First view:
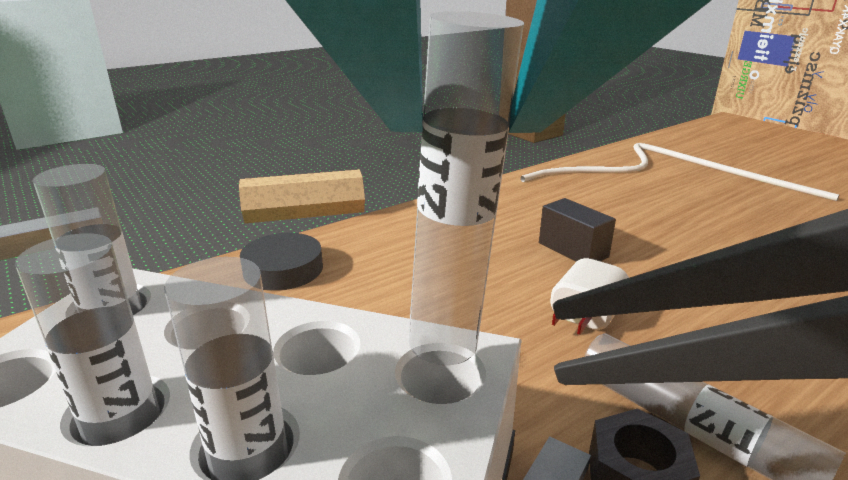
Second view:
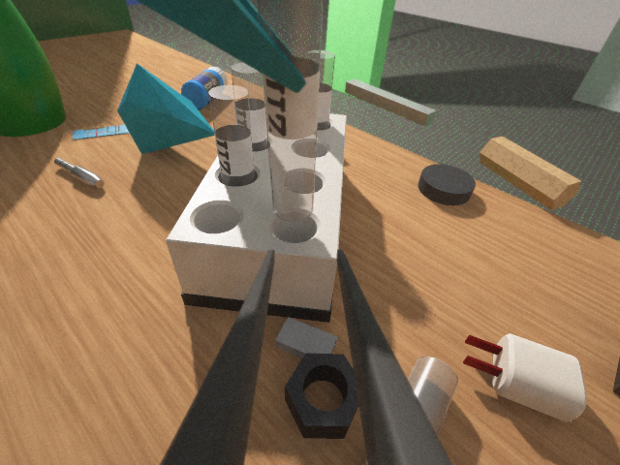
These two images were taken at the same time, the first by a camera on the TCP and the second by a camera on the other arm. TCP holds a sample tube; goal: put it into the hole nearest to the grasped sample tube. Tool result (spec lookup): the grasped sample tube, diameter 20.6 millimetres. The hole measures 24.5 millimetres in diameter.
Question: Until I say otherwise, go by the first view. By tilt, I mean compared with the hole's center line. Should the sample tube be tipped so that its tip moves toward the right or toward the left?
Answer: Its tip should move toward the right.

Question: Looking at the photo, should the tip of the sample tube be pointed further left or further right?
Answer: It should be pointed further right.

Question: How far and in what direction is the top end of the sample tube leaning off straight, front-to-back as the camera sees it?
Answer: 2.0° toward the camera

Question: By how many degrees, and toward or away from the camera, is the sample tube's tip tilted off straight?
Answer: 2.0 degrees, away from the camera.

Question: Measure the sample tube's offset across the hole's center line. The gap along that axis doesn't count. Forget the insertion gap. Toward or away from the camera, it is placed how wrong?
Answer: Too much toward the camera

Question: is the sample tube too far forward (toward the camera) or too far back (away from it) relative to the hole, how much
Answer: too far forward, 1.0 mm
